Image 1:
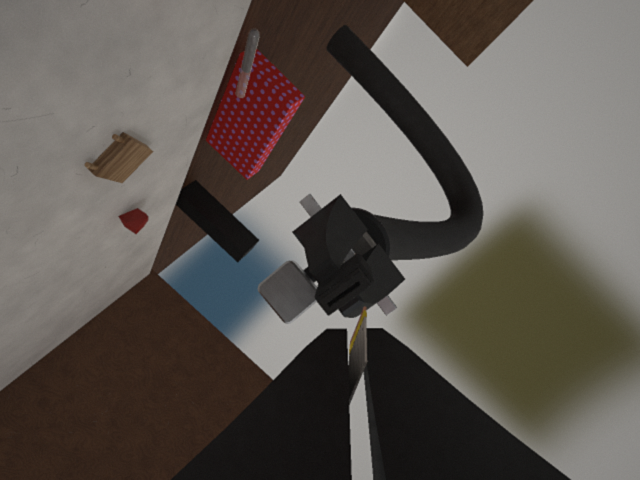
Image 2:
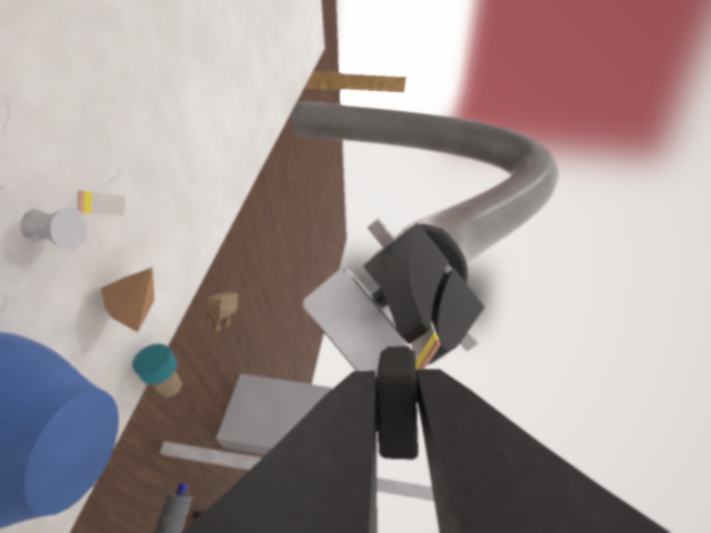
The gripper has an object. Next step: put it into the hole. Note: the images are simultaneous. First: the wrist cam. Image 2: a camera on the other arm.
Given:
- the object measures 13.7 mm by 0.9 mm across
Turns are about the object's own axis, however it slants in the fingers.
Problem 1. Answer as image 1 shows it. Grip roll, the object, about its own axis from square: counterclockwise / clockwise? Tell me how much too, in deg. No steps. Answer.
clockwise, 22°

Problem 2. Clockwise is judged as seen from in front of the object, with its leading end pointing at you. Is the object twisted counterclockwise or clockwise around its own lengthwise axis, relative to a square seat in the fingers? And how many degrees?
counterclockwise, 22°

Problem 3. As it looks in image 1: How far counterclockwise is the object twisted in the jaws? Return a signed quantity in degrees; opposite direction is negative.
-22
